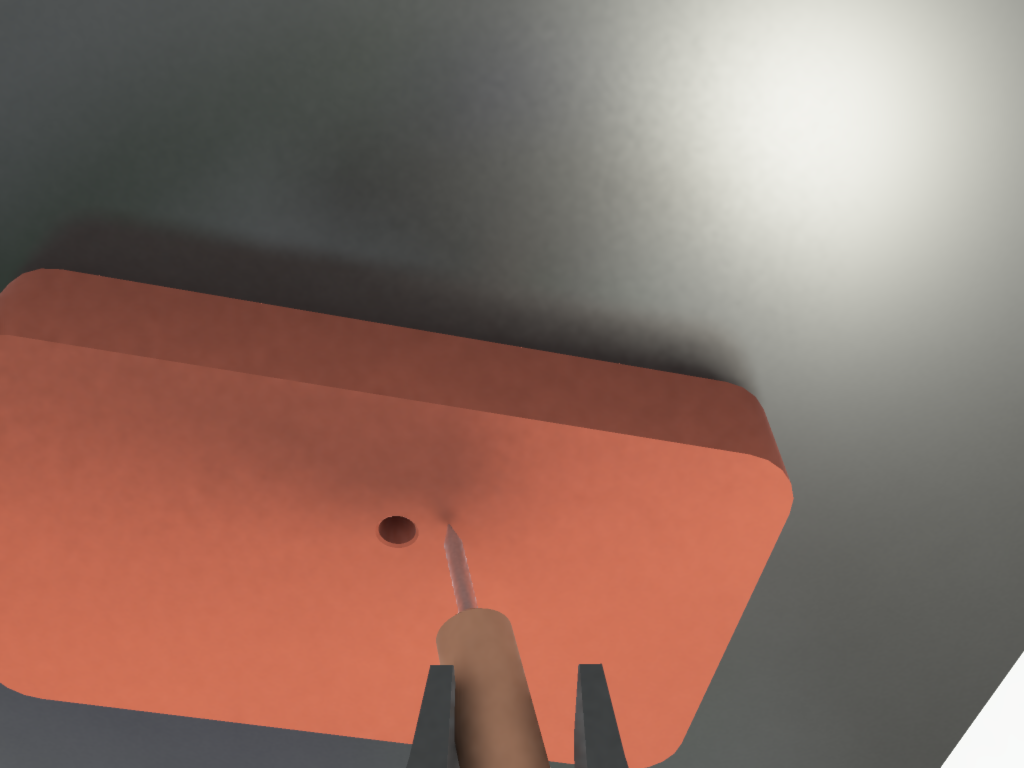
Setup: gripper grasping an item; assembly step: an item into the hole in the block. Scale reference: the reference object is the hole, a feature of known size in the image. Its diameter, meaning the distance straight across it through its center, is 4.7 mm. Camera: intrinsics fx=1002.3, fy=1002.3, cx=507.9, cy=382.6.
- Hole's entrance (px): [396, 531]
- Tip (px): [448, 525]
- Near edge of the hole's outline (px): [398, 517]
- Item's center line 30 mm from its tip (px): [495, 727]
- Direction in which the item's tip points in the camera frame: [-0.20, -0.56, 0.80]
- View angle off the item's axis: 43 deg
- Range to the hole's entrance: 12.7 cm
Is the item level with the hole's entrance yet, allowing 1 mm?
Yes
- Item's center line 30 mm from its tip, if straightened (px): [434, 729]
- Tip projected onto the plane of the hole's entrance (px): [448, 524]
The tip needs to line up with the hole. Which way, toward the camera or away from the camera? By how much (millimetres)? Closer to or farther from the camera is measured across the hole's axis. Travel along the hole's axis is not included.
Away, 2.1 mm
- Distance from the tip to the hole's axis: 6.7 mm
